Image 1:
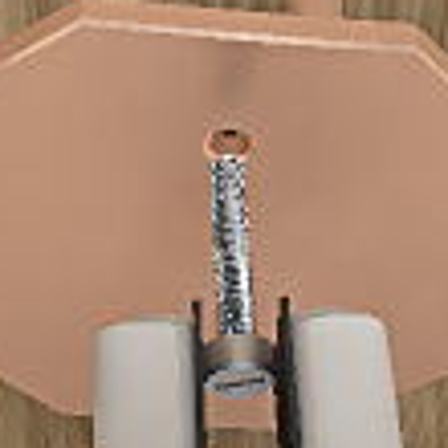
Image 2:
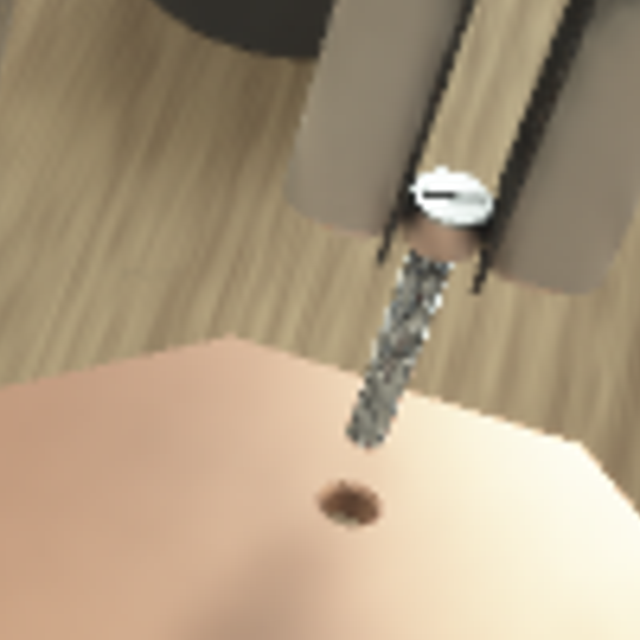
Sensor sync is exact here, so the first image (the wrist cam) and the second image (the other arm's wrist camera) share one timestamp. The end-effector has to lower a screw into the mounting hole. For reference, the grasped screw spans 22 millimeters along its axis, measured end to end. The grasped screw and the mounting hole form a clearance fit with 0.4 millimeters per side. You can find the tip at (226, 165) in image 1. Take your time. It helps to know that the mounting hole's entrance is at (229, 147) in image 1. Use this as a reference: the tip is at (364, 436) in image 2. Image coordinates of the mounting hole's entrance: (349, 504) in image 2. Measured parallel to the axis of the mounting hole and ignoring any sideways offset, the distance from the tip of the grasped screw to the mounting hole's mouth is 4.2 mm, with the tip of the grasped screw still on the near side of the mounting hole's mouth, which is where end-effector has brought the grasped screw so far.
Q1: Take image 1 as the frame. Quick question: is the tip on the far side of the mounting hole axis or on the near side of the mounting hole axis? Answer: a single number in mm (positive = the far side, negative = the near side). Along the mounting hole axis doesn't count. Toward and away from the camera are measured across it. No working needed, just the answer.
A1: -2.7

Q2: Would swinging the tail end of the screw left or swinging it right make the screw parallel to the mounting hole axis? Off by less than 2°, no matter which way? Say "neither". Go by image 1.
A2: Left

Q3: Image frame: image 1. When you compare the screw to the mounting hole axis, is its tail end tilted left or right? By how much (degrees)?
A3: 3.9° right
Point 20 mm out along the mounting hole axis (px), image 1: (225, 335)
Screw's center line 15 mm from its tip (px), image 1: (235, 312)
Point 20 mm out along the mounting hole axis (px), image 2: (409, 282)
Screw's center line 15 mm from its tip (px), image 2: (424, 275)
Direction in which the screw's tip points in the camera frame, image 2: [-0.11, 0.61, 0.79]
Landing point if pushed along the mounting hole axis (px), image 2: (353, 479)
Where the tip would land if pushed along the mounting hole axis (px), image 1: (227, 128)

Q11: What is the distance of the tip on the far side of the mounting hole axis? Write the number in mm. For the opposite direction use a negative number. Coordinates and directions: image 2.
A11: 2.7
